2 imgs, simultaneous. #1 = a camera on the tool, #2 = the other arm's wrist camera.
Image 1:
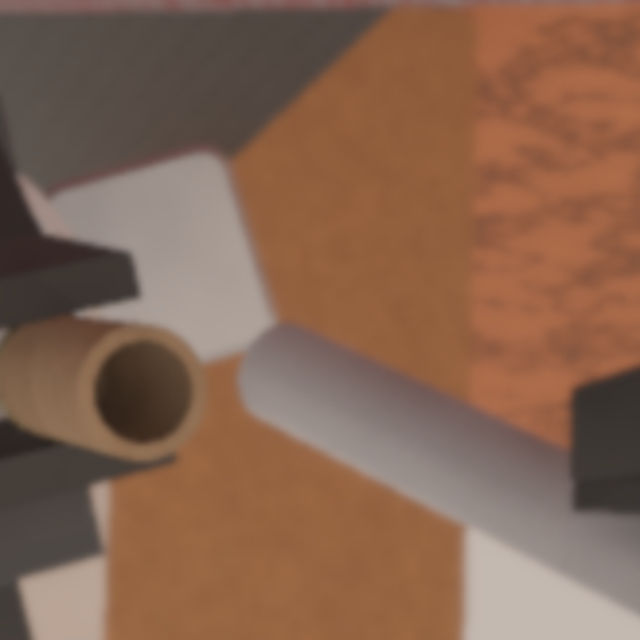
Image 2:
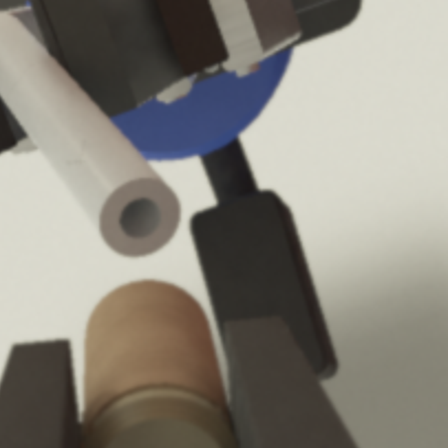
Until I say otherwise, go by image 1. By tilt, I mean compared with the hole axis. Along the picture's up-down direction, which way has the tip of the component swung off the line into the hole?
Upward

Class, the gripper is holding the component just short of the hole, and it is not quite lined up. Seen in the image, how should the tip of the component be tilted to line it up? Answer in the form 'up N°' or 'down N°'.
down 11°

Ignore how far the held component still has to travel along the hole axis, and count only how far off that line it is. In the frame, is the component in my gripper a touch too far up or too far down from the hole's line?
up

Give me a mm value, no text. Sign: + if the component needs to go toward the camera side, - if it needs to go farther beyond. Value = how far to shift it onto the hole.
9.3

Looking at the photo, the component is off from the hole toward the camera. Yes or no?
No

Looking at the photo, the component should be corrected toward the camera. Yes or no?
Yes

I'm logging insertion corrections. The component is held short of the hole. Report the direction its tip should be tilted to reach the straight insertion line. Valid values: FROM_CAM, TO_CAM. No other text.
FROM_CAM
